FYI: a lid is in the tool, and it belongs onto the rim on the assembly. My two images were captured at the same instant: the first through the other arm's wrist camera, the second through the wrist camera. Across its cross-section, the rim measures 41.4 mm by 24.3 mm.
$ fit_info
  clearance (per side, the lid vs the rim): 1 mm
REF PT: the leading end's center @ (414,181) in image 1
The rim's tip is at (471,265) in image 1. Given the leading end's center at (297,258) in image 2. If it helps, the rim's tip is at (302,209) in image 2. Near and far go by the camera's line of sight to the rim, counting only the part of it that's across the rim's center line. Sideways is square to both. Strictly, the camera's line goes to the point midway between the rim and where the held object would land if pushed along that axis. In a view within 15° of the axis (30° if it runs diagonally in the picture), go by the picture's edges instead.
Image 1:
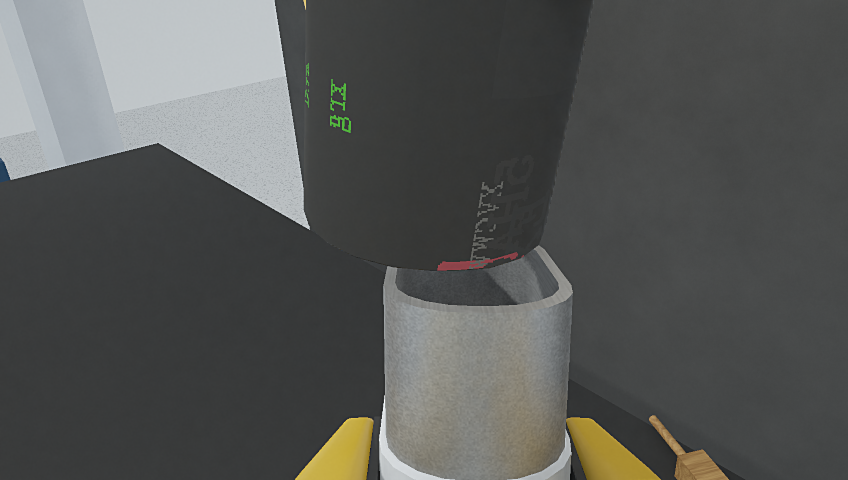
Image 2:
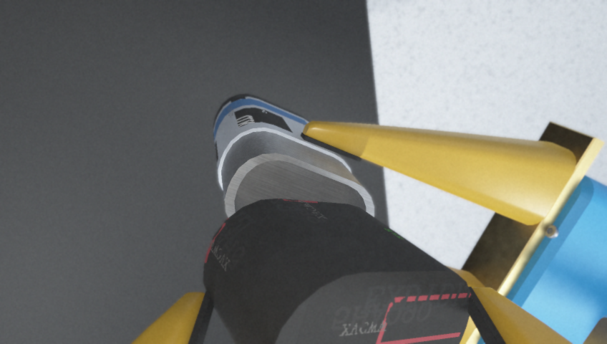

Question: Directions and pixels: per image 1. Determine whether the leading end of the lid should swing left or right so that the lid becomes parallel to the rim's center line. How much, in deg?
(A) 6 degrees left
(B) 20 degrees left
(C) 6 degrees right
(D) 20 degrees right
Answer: C
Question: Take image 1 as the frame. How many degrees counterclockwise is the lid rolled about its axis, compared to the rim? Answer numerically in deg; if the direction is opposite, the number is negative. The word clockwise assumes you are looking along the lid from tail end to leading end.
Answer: +9
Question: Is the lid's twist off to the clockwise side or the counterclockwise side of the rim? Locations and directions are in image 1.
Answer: counterclockwise
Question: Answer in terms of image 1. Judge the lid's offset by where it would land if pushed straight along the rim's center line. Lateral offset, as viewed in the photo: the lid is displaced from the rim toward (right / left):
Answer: Left
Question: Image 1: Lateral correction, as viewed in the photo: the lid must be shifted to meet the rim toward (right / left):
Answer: Right
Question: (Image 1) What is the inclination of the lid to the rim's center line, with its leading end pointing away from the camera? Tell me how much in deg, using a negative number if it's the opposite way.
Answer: +16
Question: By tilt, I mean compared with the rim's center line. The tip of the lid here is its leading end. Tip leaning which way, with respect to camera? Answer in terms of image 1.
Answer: Away from the camera.
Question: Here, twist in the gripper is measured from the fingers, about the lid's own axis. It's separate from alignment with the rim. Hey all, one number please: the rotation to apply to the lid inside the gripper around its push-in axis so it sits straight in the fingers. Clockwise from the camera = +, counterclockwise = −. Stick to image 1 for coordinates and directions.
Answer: -18°
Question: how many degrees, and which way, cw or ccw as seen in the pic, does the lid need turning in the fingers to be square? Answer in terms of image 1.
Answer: 18° ccw
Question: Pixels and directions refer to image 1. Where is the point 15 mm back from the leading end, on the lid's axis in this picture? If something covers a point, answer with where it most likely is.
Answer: (425,75)
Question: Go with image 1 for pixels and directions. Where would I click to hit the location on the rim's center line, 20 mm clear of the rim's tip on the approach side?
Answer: (474,124)
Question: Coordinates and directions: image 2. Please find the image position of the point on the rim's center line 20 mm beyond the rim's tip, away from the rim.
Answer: (320,246)
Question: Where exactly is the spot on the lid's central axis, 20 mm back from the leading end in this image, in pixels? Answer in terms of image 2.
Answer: (341,304)
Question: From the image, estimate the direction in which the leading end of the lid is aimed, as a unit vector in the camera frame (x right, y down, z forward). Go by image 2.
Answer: [-0.48, -0.33, 0.81]
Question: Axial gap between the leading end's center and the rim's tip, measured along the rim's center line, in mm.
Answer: 12.1 mm
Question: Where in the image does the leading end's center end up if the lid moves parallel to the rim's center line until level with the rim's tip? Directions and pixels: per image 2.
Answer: (288,235)
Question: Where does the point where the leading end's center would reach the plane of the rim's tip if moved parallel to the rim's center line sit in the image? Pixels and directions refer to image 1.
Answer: (415,264)
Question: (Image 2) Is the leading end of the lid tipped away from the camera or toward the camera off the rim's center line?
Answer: toward
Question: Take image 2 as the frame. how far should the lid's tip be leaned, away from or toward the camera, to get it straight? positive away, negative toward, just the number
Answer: +8°
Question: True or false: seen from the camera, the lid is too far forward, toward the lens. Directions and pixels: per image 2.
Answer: False
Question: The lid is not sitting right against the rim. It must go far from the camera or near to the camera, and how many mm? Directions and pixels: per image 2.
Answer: Near to the camera, by 5.4 mm.
